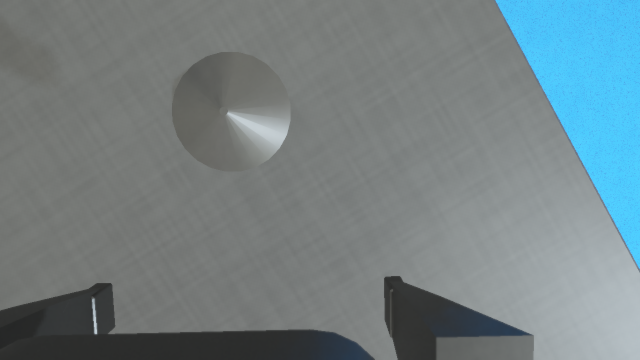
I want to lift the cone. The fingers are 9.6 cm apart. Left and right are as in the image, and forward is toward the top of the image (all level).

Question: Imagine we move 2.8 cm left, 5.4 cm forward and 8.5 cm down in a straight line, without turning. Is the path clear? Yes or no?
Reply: Yes
